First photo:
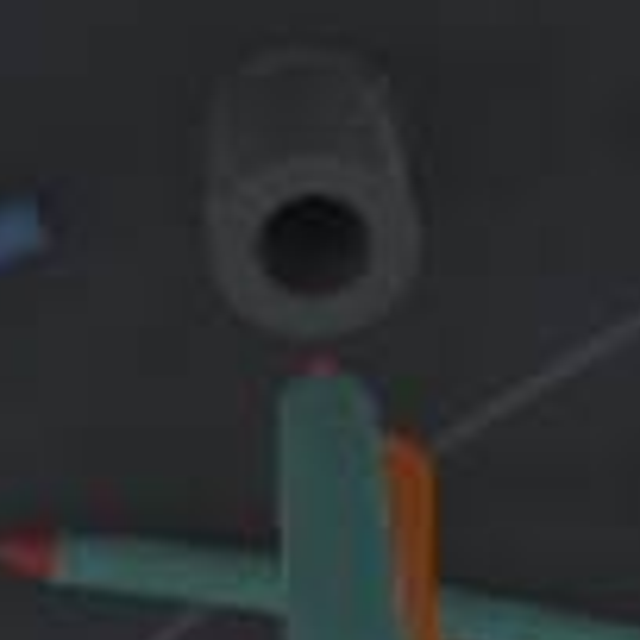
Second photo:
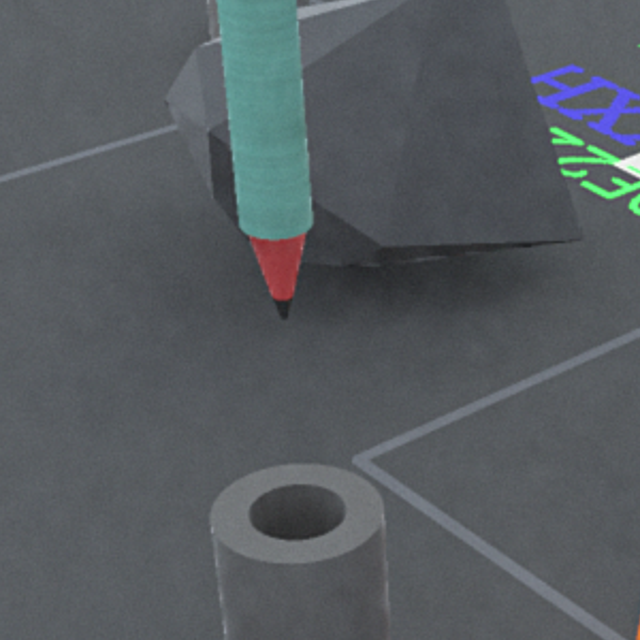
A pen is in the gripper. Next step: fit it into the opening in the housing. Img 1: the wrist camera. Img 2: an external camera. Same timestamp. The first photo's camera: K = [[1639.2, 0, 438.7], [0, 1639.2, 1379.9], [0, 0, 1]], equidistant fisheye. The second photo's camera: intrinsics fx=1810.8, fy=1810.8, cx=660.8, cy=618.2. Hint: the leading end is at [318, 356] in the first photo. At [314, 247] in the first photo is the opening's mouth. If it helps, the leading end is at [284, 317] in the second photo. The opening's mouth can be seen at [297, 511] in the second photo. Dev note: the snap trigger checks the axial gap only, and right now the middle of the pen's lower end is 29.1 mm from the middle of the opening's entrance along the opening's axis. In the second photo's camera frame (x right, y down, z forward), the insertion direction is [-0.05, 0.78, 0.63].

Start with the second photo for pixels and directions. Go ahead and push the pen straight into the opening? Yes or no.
Yes. It's lined up and straight, so guide it straight in.
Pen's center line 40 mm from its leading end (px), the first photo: [339, 572]
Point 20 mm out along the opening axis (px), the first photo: [321, 315]
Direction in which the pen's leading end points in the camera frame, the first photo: [-0.09, -0.87, 0.49]
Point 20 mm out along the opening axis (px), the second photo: [285, 380]
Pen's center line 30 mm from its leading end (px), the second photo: [263, 76]
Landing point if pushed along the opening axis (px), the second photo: [301, 514]
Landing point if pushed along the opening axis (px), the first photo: [308, 251]
